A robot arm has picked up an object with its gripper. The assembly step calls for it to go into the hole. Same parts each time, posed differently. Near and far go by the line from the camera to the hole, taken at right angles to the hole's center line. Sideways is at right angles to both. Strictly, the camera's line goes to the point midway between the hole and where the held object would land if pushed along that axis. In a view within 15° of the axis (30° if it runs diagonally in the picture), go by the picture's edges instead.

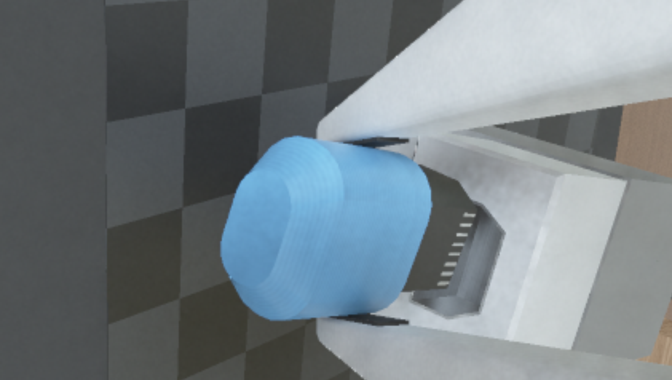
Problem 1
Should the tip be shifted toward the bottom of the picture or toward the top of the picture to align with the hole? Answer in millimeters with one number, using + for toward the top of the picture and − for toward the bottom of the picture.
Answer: -5
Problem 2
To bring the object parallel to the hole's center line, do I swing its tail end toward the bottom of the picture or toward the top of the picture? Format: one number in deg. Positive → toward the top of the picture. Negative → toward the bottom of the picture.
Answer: -1
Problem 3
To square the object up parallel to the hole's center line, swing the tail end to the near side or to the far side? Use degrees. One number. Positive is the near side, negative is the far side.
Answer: 0

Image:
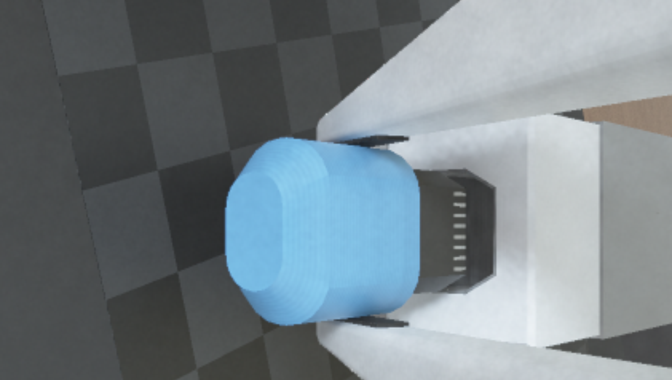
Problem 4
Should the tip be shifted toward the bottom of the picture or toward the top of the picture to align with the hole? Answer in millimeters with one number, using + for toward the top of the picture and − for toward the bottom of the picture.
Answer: 0
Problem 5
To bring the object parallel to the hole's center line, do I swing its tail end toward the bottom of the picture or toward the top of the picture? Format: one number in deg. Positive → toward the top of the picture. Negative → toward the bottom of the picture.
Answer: 0
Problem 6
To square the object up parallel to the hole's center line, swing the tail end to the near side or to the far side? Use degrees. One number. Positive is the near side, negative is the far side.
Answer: 0

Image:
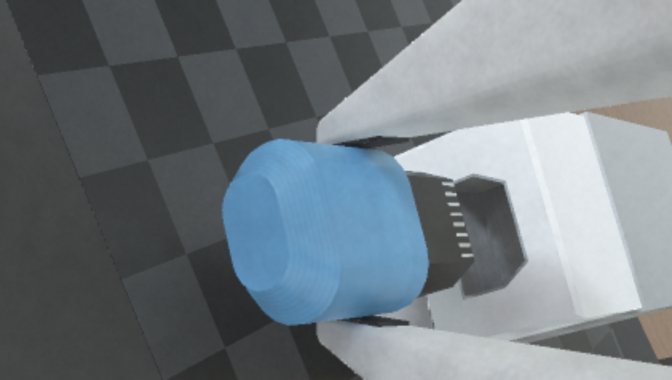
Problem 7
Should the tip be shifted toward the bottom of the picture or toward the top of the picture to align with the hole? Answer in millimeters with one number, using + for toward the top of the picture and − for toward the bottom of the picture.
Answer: 0
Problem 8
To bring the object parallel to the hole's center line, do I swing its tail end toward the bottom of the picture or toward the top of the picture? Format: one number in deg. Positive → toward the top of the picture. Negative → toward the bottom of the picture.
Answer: 0
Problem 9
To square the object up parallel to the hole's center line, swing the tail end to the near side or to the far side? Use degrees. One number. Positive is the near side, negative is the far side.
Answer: 0

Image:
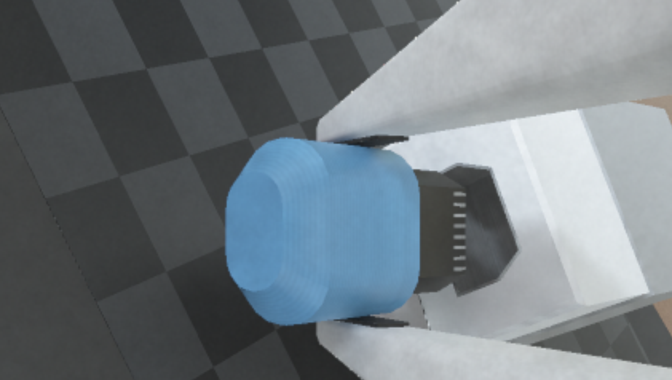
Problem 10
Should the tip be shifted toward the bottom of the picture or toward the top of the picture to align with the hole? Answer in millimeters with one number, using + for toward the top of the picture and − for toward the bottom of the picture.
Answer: 1
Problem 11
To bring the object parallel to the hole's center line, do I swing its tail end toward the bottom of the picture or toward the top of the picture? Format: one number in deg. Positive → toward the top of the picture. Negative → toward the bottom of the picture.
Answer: -2
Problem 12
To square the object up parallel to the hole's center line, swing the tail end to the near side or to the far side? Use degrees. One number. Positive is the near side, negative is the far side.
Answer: -1

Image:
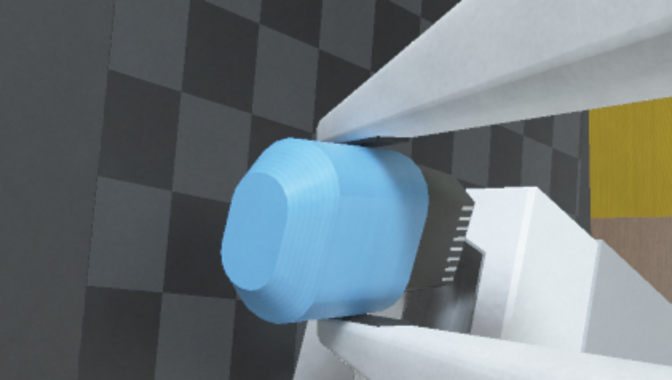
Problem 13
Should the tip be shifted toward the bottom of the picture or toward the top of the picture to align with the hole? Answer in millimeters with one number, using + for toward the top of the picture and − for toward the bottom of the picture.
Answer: -8
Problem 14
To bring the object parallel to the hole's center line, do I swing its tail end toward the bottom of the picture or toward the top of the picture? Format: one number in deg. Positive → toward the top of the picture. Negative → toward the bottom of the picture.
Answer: 18
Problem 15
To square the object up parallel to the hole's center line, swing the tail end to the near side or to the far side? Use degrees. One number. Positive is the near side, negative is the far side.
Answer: -12

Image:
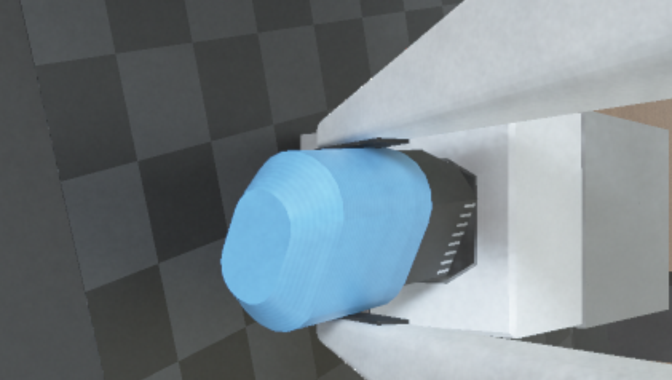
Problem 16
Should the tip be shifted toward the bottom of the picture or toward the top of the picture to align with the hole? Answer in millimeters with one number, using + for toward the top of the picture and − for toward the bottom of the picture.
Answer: 0
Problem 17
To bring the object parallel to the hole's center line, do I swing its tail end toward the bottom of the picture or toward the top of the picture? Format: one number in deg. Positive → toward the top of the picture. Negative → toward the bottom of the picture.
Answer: 5
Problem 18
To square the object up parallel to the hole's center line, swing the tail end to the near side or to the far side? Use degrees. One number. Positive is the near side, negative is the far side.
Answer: 0

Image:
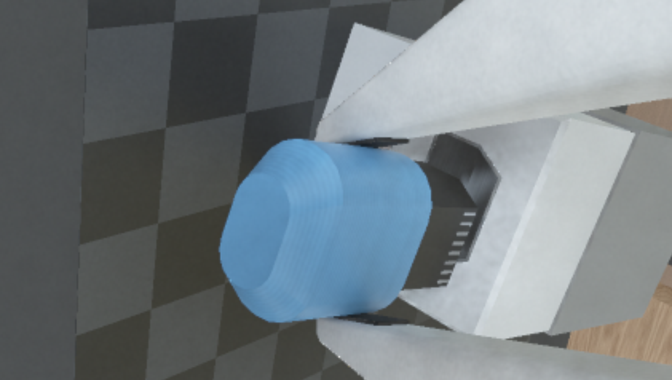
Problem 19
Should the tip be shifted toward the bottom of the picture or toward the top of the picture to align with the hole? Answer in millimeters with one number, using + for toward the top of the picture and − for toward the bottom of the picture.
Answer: 5
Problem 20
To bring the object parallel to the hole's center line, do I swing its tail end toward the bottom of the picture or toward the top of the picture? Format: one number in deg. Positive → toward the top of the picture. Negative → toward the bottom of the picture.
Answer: 0
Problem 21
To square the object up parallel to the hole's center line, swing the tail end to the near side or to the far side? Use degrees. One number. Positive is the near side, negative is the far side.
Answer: 0

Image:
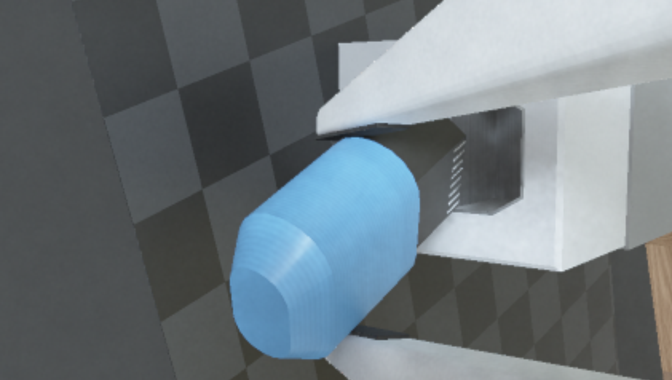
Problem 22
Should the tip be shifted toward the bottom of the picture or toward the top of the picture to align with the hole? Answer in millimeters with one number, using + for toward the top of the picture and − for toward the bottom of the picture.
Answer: -1
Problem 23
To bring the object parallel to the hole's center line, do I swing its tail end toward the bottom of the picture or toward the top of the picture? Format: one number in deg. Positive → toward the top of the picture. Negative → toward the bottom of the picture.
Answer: 23
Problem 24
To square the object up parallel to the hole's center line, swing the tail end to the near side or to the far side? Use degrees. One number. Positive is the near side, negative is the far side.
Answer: 6
